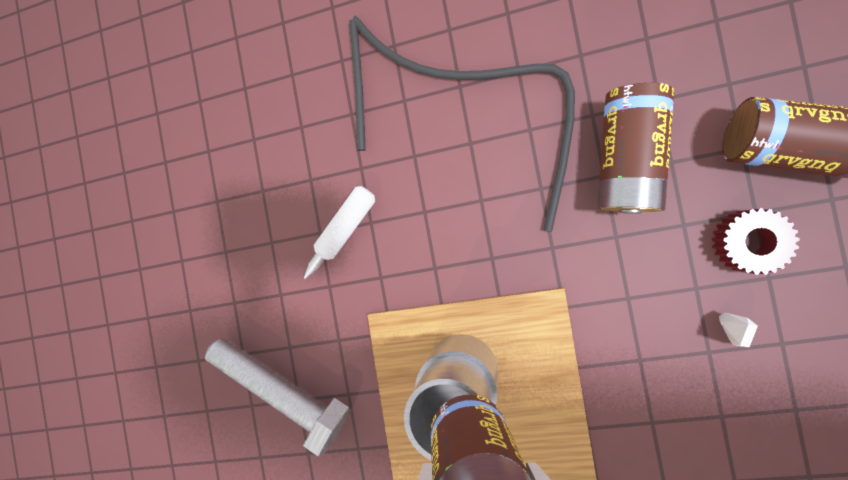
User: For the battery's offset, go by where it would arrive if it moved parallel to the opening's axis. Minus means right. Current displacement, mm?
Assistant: -8.4 mm
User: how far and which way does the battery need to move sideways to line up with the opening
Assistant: 8.4 mm left
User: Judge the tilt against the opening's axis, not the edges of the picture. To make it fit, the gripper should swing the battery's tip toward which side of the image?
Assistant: Right
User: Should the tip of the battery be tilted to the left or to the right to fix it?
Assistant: The tip should be tilted to the right.
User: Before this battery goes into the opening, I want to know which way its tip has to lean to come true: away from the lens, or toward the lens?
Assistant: Toward the lens
